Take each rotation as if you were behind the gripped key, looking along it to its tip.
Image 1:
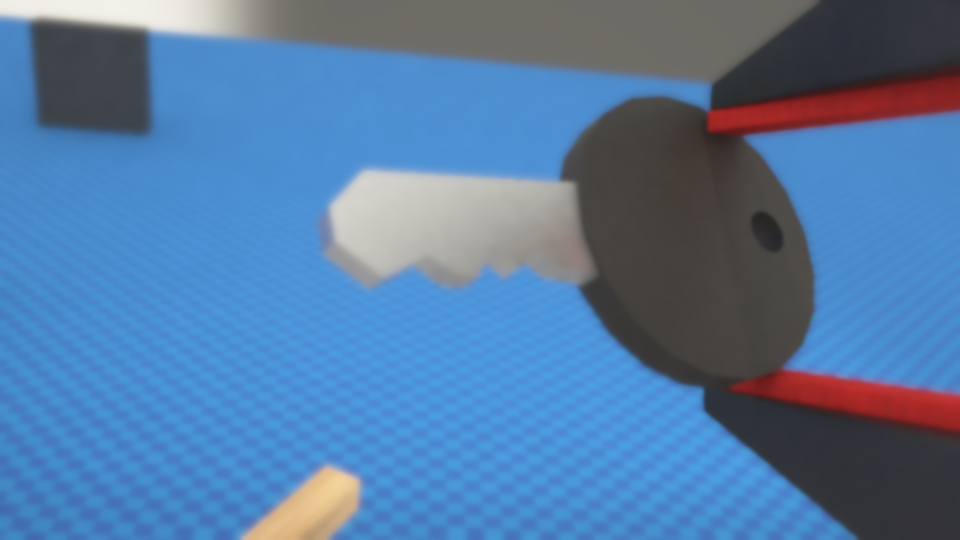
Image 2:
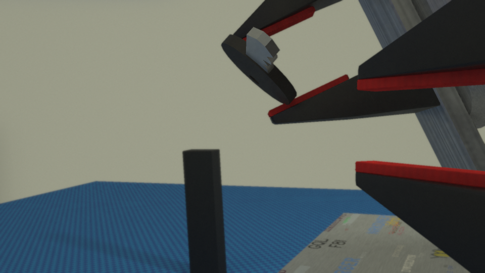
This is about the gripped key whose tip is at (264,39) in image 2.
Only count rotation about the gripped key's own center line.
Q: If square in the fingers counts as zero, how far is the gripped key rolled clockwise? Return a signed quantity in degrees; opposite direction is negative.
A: 23
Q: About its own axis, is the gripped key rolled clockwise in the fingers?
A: Yes
